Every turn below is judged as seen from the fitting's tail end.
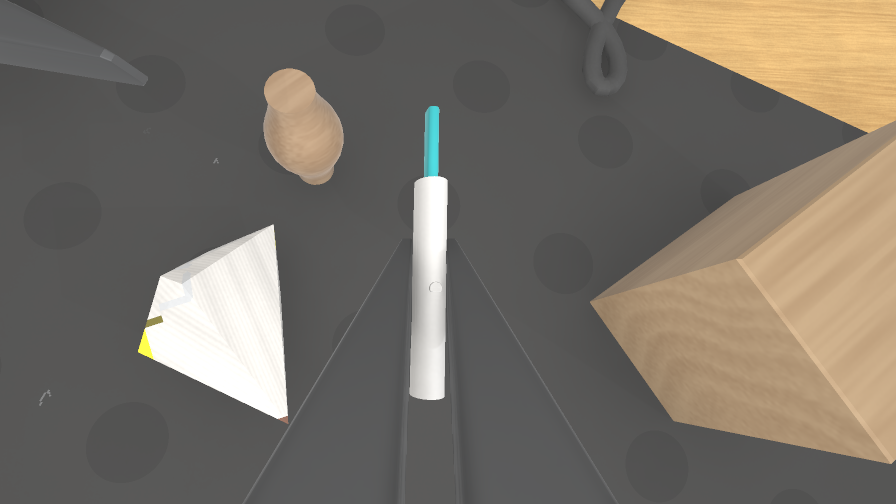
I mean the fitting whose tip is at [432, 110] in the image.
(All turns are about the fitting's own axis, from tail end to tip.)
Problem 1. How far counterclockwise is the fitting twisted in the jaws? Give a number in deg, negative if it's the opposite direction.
-14
